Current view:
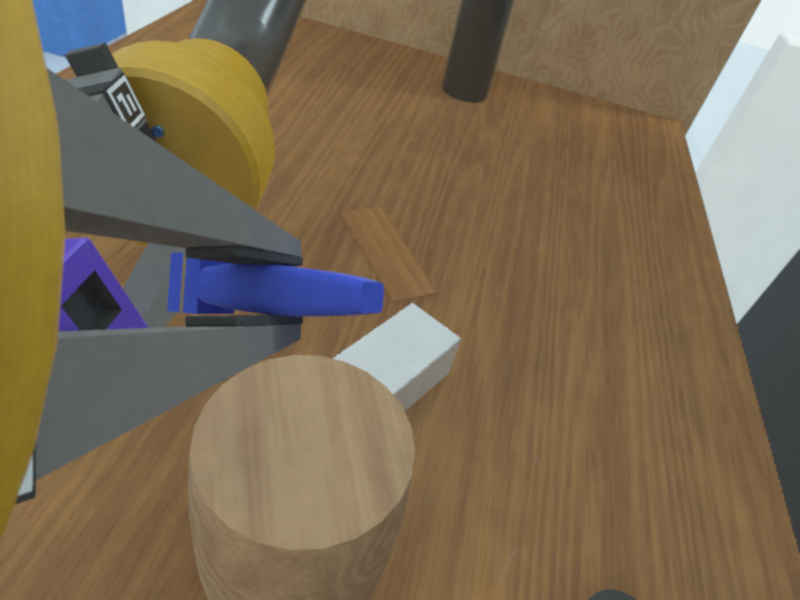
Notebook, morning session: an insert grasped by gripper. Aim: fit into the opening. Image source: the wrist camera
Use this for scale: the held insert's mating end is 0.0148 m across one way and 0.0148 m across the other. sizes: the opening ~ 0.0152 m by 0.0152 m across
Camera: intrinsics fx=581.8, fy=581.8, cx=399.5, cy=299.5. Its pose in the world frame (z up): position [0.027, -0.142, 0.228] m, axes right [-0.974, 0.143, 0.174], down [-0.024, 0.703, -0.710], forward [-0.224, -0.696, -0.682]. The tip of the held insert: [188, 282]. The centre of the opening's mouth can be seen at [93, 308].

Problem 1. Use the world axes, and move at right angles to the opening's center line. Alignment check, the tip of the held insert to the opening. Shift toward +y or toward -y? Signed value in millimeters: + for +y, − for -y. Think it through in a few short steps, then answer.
Move toward the bottom of the picture ≈ 6.1 mm, along [-0.06, 0.69, -0.72]
Move further from the camera ≈ 0.2 mm, along [-0.50, -0.64, -0.58]
y: 6.1 × 0.69 + 0.2 × -0.64 = 4.1 mm
So: +4.1

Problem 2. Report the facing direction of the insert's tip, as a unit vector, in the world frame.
[0.83, -0.43, -0.35]

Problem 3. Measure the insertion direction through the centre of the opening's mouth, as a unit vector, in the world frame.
[0.87, -0.33, -0.38]

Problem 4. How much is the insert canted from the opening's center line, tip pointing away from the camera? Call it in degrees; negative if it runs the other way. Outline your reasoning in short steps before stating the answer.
Tip at [188, 282]
50 mm back along its center line: [361, 296]
If it were straight, that would be at [367, 276]
The difference has a component of 5.2 px nearer to the camera
At about 1.49 px/mm, that's 5.2 / 1.49 = 3.5 mm
Its back end leans asin(3.5 / 50) = 4° that way, so its tip points further from the camera
So: +4

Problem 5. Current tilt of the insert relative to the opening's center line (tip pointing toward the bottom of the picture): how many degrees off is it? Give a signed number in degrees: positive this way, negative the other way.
-5

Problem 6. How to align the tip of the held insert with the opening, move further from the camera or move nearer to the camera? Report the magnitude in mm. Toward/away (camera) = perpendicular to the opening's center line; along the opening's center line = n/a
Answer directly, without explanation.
0.2 mm further

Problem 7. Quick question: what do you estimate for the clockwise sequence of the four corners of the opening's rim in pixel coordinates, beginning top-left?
[94, 269], [122, 309], [92, 346], [60, 305]

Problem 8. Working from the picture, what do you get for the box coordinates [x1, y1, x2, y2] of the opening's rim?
[60, 269, 122, 346]

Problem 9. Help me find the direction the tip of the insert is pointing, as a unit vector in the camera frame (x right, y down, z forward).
[-0.93, -0.07, 0.36]

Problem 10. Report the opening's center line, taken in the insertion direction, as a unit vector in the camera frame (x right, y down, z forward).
[-0.96, 0.02, 0.29]

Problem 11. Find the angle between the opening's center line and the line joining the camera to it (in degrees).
45

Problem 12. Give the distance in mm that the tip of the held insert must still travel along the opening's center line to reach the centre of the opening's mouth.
31.6 mm

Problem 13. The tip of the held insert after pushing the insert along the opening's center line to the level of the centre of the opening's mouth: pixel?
[92, 286]

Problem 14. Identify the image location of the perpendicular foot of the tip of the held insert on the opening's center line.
[189, 306]
